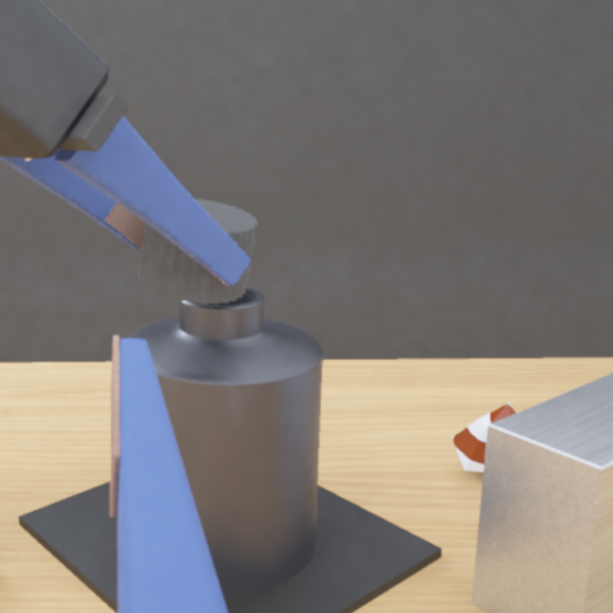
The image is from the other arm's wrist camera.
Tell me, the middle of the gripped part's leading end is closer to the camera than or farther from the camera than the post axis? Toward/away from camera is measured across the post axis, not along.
closer
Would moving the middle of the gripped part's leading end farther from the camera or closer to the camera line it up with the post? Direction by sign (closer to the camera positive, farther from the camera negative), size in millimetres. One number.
-24.3
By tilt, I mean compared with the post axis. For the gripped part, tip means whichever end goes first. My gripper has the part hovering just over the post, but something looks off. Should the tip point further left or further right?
Further right.
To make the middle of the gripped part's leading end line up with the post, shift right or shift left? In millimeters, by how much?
11.2 mm right
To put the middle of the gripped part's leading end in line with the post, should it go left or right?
right
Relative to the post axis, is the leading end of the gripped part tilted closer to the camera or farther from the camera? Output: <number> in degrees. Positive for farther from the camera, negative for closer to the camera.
6
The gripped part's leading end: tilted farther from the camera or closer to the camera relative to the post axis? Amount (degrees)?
6° farther
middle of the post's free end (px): x=221, y=295
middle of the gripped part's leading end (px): x=191, y=281
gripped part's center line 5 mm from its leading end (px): x=193, y=269
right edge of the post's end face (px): x=262, y=295
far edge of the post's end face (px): x=220, y=284
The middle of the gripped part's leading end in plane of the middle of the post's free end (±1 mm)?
no
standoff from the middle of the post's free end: 12.4 mm
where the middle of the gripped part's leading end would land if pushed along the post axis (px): x=191, y=313
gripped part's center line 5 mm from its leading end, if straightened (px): x=191, y=268
